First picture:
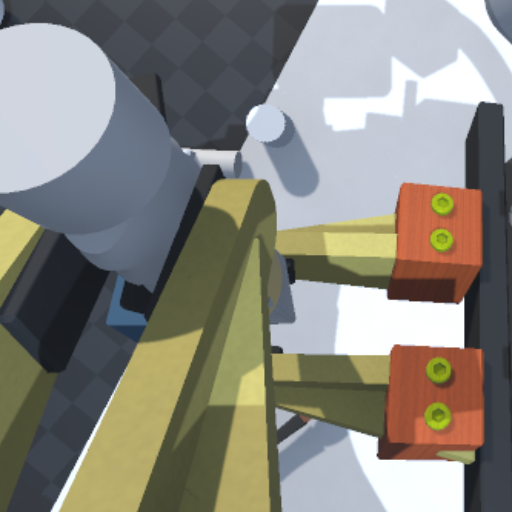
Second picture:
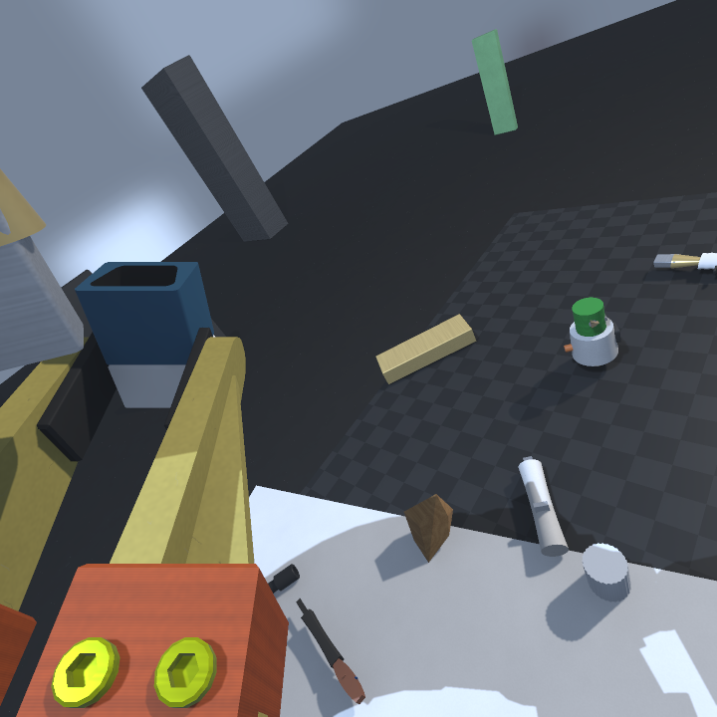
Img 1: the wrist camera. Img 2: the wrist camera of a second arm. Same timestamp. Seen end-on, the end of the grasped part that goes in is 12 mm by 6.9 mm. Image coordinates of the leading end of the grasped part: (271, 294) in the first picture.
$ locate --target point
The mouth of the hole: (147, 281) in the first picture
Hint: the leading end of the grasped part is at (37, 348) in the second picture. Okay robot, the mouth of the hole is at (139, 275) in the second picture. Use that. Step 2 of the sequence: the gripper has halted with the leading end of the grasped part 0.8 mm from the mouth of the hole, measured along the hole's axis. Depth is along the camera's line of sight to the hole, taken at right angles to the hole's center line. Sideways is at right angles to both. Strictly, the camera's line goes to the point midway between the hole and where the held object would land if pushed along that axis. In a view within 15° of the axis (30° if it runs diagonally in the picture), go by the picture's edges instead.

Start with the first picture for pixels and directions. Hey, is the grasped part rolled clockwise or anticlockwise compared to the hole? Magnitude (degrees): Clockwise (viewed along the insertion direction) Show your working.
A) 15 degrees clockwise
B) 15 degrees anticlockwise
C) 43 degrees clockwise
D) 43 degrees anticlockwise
Across its tip, its midline runs from (251, 298) to (290, 289)
Matched to the hole, that would run from (251, 294) to (290, 294)
So it's rolled about 15° anticlockwise
Final answer: B
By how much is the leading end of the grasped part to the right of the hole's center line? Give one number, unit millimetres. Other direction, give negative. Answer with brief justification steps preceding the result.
Tip at (271, 294), hole at (147, 281)
Gap along the axis ≈ 0.8 mm
Pushed straight in, it lands at (272, 295)
Its miss has a component of 127.6 px to the right
Scale that way ≈ 5.87 px/mm
Offset = 127.6 / 5.87 = 21.7 mm
Final answer: 21.7
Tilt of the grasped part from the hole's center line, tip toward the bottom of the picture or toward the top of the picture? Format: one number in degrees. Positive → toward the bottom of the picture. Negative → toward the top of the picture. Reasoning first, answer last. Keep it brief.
Tip at (271, 294)
50 mm back along its center line: (126, 184)
If it were straight, that would be at (138, 124)
The difference has a component of 59.9 px toward the bottom of the picture
At about 8.82 px/mm, that's 59.9 / 8.82 = 6.8 mm
Its rear end leans asin(6.8 / 50) = 8° that way, so its tip points toward the top of the picture
Final answer: -8
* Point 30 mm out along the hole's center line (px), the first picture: (47, 198)
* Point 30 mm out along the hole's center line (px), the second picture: (63, 39)
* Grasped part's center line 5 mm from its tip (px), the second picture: (11, 311)
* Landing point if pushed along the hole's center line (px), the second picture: (40, 354)
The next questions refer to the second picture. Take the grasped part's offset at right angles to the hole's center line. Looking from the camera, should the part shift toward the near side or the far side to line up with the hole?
Far side
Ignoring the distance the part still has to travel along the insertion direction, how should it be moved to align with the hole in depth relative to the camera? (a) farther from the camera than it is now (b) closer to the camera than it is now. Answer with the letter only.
a
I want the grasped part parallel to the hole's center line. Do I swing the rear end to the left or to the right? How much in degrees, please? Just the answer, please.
6 degrees right
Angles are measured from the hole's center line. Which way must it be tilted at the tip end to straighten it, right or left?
left
